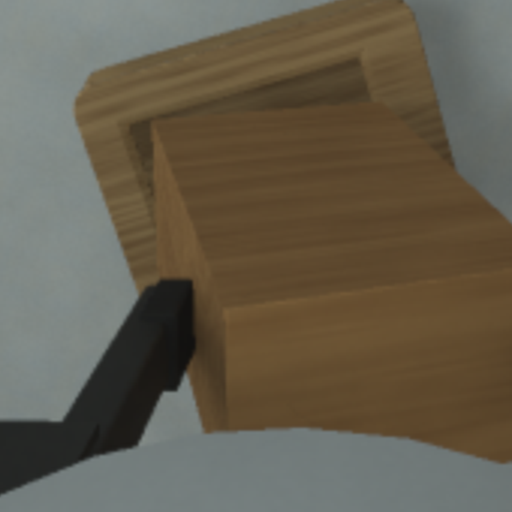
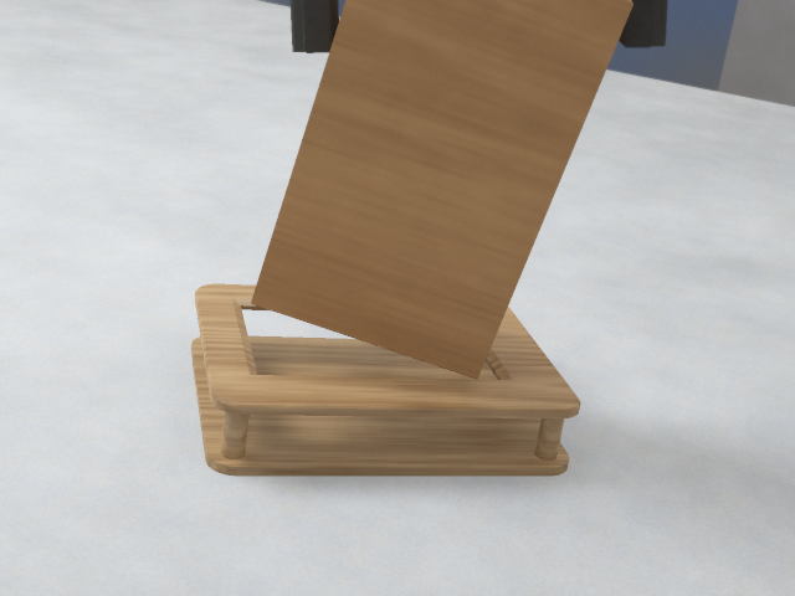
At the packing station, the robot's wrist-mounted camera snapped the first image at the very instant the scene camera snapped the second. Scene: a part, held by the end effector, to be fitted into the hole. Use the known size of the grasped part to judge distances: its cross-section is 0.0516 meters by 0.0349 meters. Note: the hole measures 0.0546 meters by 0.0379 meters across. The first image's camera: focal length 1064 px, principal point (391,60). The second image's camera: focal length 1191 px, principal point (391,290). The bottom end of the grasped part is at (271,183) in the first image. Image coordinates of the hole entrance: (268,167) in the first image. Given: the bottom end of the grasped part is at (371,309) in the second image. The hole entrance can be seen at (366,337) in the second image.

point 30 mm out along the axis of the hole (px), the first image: (271,214)
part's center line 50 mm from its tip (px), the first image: (331,284)
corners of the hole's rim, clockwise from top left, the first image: (127,126), (359,58), (402,206), (179,274)
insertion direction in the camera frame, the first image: [-0.13, -0.22, 0.97]
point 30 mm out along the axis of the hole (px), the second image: (382,214)
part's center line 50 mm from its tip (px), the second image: (444,107)
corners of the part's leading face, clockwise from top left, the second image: (277,245), (478,313), (477,380), (250,304)
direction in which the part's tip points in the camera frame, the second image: [-0.32, 0.86, 0.40]
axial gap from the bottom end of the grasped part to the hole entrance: 7.7 mm
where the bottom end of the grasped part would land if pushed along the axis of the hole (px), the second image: (367,339)
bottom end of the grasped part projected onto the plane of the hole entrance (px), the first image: (270,172)
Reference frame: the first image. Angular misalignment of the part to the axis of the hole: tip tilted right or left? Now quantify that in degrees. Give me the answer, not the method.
left, 11.3 degrees
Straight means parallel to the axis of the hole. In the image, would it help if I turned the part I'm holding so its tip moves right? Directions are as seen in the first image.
Yes
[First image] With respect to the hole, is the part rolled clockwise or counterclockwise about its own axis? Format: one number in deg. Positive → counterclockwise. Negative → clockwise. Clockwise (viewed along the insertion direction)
-15.9
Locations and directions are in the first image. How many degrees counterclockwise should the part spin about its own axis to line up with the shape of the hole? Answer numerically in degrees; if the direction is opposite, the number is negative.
15.9
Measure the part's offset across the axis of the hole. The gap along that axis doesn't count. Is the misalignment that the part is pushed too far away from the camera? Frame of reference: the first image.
Yes
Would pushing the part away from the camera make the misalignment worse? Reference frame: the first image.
Yes
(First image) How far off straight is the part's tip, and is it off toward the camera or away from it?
3.3°, toward the camera
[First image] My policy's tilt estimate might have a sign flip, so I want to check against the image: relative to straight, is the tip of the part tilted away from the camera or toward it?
The tip is tilted toward the camera.
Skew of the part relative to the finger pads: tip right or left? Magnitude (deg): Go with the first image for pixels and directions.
left, 20.2 degrees
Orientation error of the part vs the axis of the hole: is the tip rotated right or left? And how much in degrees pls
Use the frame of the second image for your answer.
left, 11.4 degrees
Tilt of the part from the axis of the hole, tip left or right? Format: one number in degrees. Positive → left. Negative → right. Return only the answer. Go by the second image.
11.4
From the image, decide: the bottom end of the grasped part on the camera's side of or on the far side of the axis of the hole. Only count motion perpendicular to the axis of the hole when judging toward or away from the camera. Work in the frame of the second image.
camera's side
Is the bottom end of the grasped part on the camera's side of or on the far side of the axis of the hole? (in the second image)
camera's side
